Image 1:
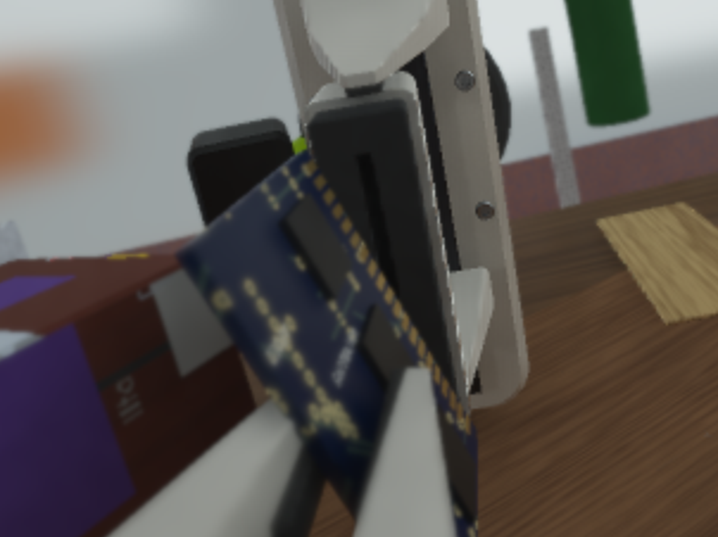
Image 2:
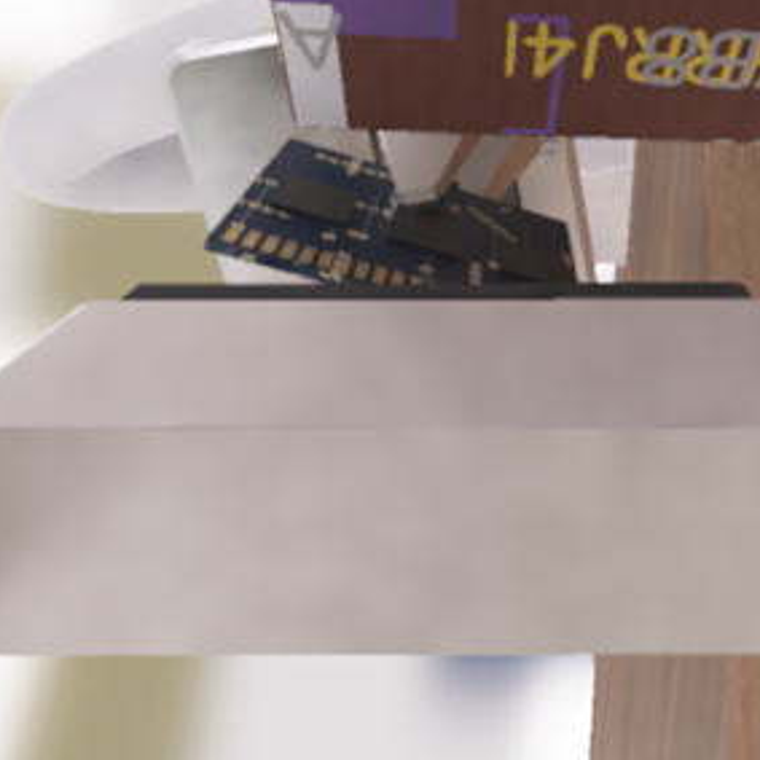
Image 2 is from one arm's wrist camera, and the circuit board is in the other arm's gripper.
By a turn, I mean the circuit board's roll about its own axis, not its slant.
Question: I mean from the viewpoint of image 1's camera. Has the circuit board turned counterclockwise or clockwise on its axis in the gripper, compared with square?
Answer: Counterclockwise

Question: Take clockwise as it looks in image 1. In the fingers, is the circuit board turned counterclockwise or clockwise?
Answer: Counterclockwise

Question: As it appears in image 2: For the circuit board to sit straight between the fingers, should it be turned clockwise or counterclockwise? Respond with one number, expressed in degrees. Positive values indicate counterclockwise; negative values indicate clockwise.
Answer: 29
